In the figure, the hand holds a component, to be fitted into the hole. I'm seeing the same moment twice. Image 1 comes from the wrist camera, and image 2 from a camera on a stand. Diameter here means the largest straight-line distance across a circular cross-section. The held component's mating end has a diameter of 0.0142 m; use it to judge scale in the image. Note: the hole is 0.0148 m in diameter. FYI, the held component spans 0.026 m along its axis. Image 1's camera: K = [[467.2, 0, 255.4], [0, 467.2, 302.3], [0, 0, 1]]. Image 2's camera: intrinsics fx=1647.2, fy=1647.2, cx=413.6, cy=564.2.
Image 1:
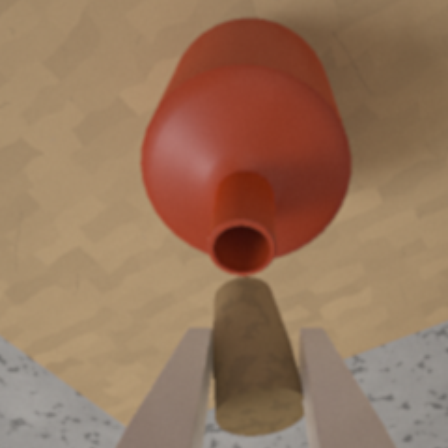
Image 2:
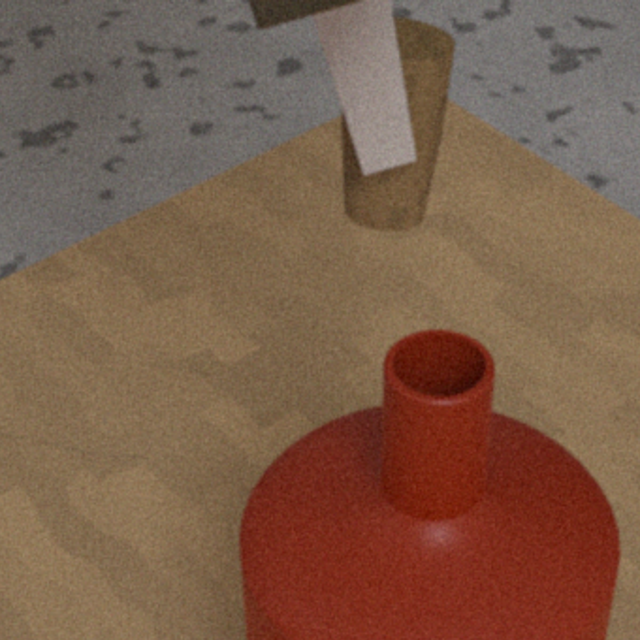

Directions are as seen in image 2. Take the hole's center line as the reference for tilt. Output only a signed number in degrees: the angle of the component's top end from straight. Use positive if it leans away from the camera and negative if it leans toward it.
9
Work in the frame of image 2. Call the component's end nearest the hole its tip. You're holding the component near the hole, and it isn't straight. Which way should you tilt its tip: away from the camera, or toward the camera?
away
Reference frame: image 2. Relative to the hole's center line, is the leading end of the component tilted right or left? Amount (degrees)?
3° left
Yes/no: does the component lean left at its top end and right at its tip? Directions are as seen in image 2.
no
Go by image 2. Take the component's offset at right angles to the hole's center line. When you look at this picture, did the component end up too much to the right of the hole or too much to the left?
left
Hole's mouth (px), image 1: (241,249)
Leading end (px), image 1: (243,297)
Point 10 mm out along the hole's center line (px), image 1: (240,274)
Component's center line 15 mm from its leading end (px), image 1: (253,359)
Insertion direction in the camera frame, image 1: [0.01, -0.66, 0.75]
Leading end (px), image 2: (384,212)
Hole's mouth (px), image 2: (439,364)
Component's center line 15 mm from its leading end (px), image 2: (393,114)
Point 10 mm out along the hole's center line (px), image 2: (442,315)
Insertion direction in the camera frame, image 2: [-0.03, 0.66, 0.75]
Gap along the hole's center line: 2.91 cm
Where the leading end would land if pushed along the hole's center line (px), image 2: (381,363)
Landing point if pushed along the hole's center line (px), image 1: (247,219)
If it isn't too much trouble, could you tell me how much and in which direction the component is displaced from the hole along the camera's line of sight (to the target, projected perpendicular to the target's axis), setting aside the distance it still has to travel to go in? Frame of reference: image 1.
9.1 mm toward the camera
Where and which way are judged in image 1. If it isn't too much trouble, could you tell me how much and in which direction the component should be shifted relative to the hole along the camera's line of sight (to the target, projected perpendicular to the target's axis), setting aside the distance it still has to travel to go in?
9.1 mm away from the camera
